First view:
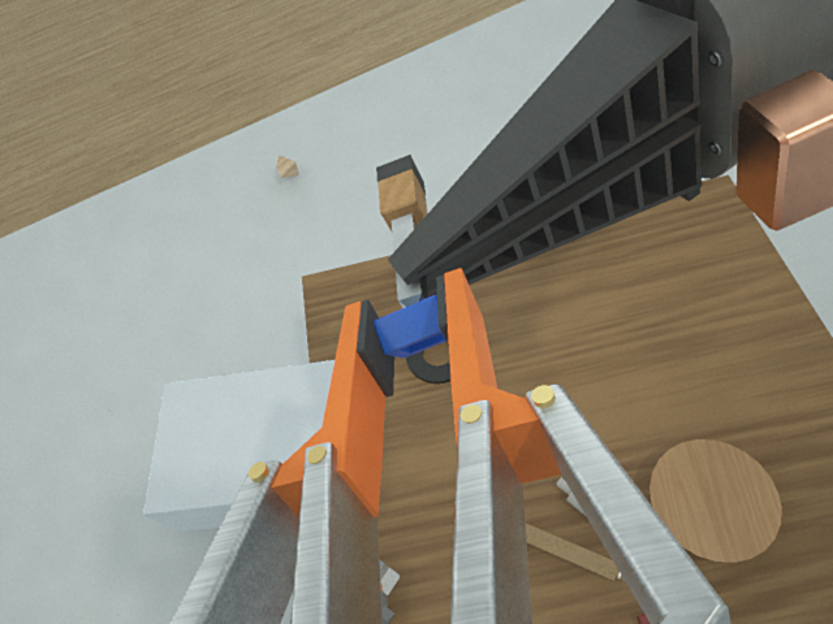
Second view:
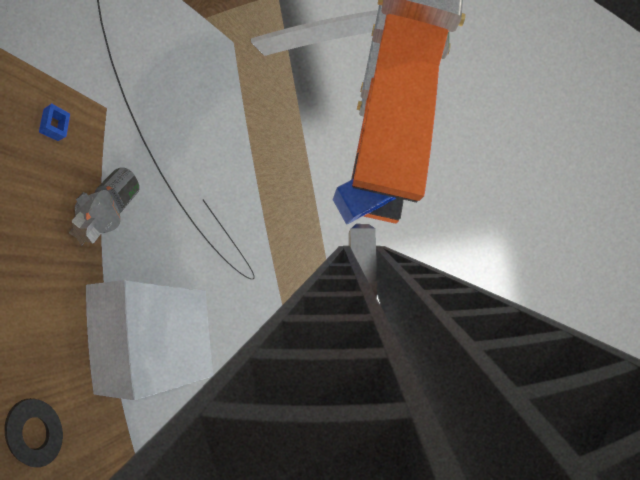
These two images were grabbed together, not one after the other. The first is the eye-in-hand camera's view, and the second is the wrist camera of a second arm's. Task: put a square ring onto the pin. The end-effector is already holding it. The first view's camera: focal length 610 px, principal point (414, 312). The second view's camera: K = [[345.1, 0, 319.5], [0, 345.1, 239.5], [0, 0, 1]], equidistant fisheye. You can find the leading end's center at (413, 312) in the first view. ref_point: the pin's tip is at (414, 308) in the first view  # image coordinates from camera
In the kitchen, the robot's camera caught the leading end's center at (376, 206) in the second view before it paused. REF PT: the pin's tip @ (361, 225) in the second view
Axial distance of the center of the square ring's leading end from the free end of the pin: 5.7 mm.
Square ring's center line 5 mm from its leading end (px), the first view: (419, 328)
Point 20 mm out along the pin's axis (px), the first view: (420, 362)
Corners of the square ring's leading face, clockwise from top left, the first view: (371, 321), (436, 294), (451, 304), (393, 328)
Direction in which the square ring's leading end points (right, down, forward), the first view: [-0.33, -0.92, 0.22]
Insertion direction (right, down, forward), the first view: [-0.08, -0.78, 0.63]
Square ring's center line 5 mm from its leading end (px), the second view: (369, 193)
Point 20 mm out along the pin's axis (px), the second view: (359, 166)
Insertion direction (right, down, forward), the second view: [0.00, 0.99, -0.17]
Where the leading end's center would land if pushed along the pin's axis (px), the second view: (377, 224)
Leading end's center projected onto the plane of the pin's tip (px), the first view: (412, 298)

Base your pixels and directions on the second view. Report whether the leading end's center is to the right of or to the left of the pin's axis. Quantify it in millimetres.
Right, 5.2 mm

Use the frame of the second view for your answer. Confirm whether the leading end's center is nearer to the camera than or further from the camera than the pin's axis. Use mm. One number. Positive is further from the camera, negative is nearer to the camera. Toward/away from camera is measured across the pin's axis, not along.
-0.4

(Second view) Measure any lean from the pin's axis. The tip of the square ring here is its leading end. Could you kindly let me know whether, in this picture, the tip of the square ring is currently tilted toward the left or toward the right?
The tip is tilted toward the right.

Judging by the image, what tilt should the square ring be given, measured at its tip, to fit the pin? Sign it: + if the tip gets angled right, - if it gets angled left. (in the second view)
-27.0°

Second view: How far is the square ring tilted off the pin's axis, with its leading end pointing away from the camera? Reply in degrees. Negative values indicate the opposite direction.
10.8

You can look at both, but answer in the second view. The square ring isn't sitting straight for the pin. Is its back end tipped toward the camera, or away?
Toward

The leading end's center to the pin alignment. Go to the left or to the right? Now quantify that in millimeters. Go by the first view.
Right, 0.5 mm

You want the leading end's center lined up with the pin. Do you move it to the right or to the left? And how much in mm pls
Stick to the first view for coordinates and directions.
Right, 0.5 mm

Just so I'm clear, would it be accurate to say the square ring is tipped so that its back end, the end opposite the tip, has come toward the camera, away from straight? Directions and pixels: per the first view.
No
